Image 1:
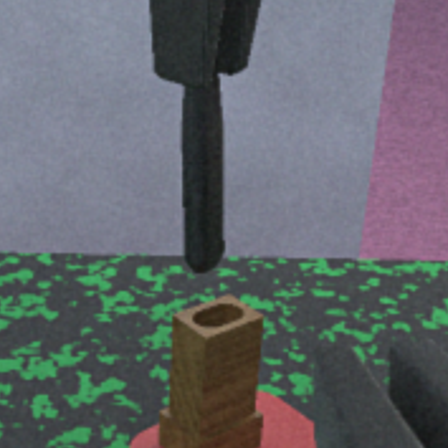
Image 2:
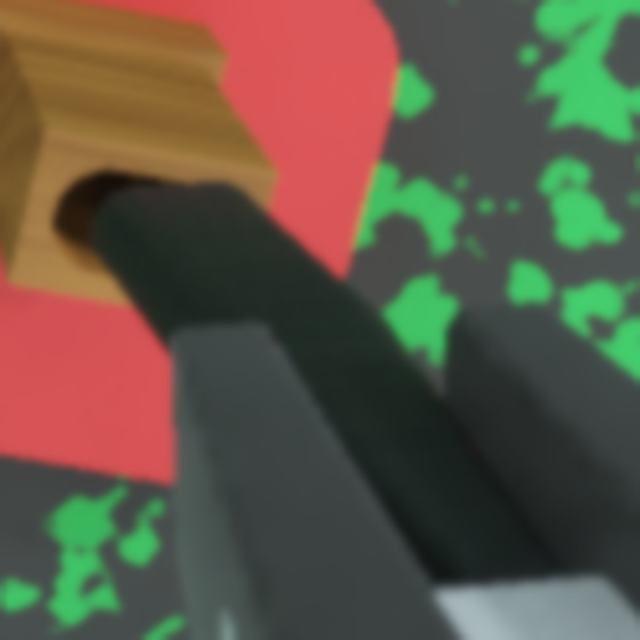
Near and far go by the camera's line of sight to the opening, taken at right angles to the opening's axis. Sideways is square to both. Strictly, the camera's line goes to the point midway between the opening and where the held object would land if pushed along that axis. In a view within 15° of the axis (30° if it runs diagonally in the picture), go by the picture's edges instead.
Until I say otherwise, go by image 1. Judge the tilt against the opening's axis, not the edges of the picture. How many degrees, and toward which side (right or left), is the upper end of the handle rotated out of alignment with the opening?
4° to the left
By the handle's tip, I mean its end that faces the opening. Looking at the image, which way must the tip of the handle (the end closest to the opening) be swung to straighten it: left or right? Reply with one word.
left
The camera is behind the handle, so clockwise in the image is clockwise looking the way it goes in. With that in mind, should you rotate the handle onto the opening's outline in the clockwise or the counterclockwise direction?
Rotate it in the clockwise direction.
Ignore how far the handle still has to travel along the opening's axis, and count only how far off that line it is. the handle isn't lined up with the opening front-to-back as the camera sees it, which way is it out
back, away from the camera
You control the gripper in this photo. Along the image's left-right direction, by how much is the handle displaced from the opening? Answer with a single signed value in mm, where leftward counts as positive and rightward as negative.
+5.0 mm
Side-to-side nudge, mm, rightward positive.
5.0 mm
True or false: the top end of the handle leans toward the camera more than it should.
False
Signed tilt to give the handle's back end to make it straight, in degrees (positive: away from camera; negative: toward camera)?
-5°
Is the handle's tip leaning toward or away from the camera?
It's leaning toward the camera.
